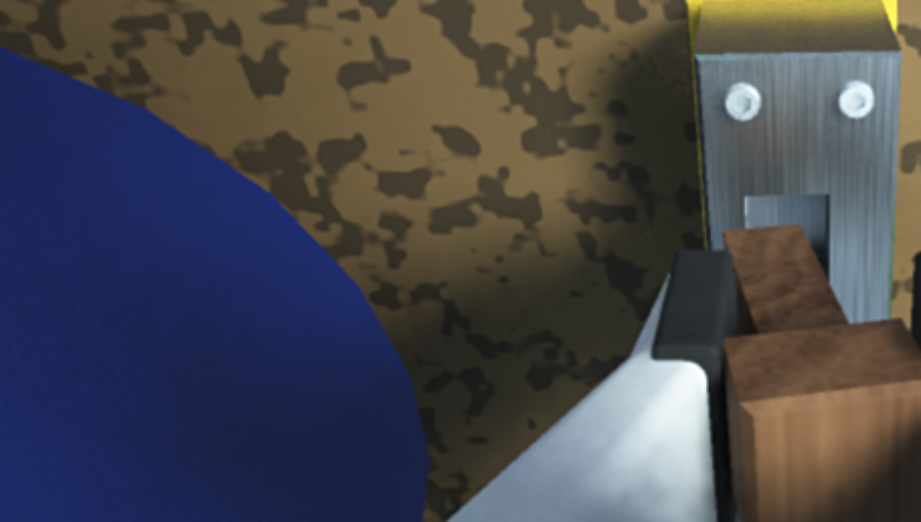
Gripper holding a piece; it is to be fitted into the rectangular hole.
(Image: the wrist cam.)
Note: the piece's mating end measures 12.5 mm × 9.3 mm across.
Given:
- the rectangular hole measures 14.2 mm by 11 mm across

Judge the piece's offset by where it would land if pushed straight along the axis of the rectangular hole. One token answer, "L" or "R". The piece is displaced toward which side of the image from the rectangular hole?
L

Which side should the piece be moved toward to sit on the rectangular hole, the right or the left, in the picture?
right

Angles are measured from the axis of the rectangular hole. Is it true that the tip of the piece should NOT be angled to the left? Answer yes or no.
yes

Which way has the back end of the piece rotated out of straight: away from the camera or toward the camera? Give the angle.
Toward the camera, 2°

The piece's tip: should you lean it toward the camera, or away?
toward

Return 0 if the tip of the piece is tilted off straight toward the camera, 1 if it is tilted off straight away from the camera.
1

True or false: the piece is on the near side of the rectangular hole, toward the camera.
True
